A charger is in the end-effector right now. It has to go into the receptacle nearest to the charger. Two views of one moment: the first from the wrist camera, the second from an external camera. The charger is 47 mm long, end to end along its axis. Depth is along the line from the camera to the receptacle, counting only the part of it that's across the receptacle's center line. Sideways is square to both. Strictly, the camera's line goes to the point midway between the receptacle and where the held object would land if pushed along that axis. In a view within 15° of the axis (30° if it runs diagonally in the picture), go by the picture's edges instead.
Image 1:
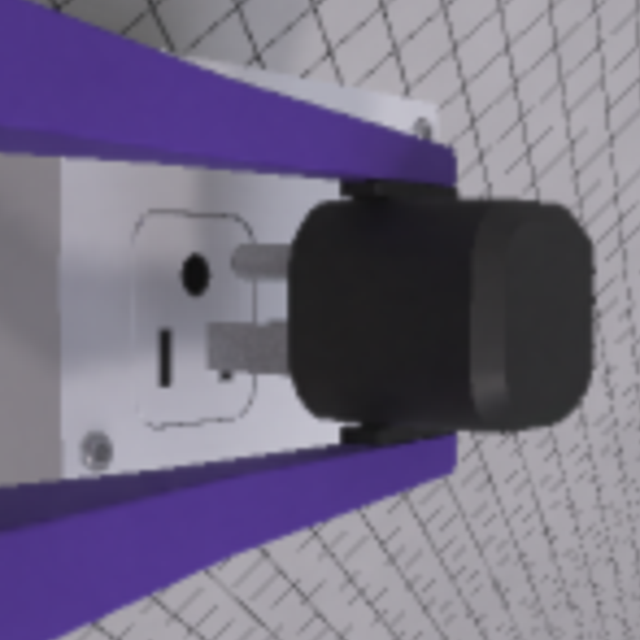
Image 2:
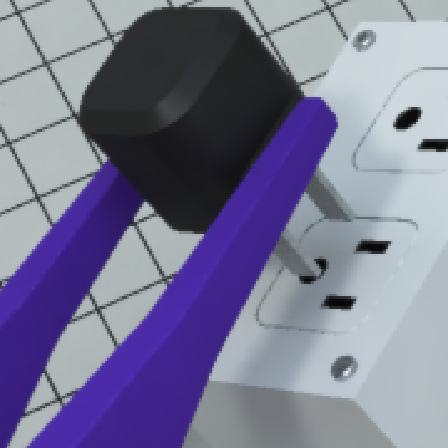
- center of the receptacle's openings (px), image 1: (195, 318)
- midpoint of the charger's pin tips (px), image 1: (239, 305)
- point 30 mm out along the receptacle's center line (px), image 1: (375, 321)
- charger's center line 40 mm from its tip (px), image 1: (498, 314)
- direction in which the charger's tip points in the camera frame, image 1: [-0.92, -0.02, 0.39]
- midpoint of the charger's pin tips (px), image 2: (305, 244)
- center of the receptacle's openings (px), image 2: (335, 272)
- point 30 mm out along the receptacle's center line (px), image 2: (240, 161)
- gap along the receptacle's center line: 8 mm
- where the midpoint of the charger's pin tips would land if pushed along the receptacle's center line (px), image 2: (329, 271)
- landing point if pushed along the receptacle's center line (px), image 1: (196, 305)
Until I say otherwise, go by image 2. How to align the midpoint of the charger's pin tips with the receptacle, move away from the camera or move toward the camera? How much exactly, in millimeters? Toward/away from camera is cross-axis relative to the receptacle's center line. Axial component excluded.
toward, 2 mm
